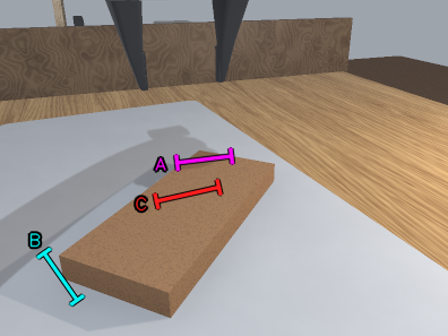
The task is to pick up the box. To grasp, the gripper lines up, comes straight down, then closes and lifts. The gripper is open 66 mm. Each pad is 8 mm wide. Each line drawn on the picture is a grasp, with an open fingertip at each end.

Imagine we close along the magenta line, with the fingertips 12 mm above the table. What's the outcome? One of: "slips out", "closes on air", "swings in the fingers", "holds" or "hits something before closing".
slips out
